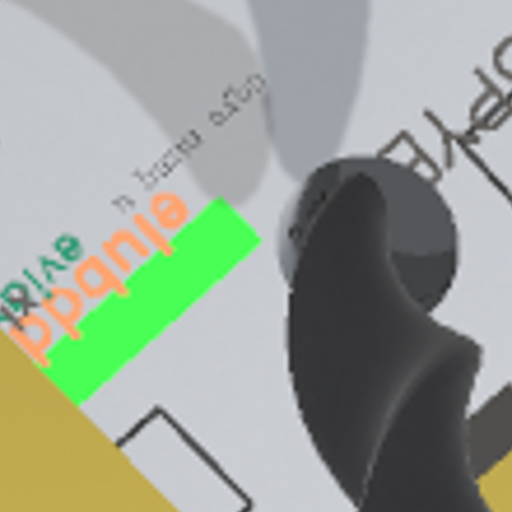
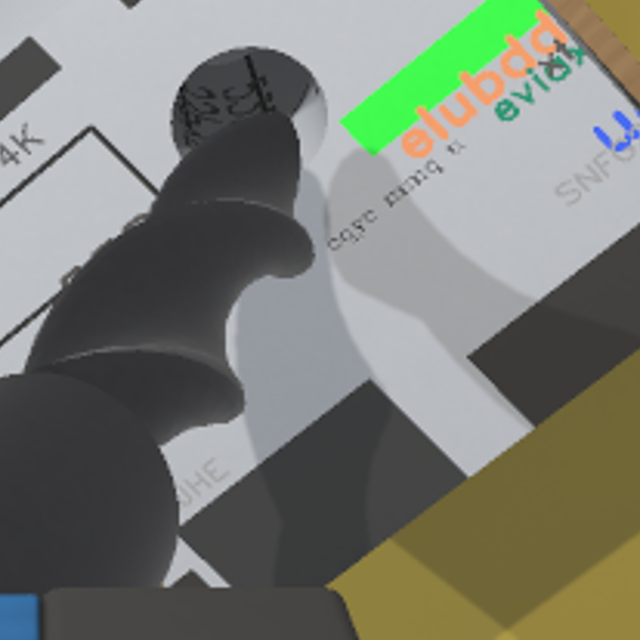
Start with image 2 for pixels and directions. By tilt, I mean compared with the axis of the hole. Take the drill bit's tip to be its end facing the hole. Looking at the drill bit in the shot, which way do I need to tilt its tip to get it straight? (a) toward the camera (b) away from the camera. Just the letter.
a

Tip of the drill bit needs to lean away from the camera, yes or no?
No

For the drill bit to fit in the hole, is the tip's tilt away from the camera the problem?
Yes

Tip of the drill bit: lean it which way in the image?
Left

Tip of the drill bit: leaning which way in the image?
Right

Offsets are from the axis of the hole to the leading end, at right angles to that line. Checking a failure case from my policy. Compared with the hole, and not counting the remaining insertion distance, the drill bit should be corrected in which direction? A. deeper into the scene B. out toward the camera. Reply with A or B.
B

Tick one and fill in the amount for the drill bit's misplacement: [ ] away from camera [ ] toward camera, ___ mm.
Away from camera, 1.3 mm
